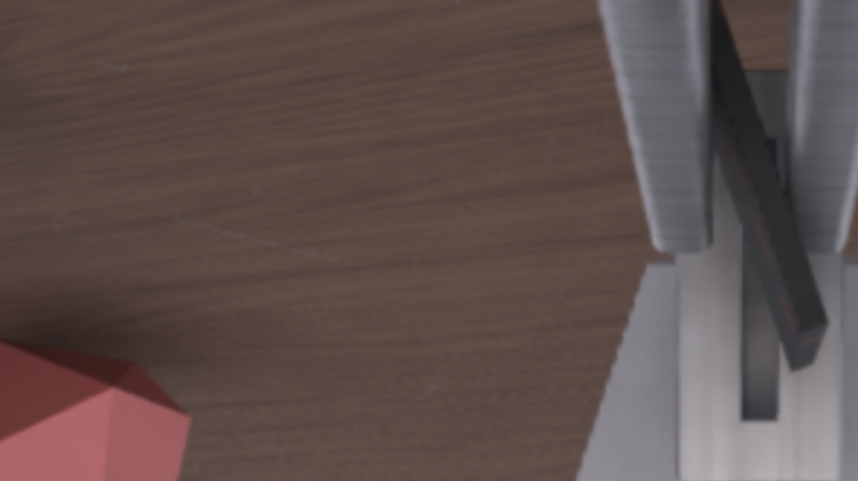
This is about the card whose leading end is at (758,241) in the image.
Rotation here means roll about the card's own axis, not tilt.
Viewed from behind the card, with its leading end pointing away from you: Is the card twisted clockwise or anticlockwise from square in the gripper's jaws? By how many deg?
19° anticlockwise
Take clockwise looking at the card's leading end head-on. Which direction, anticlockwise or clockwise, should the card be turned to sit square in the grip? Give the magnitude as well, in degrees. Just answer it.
19° anticlockwise
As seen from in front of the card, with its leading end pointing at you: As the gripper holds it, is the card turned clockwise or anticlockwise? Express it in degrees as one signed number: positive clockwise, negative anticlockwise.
19
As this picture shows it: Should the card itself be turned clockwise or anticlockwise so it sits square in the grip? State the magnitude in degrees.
19° clockwise
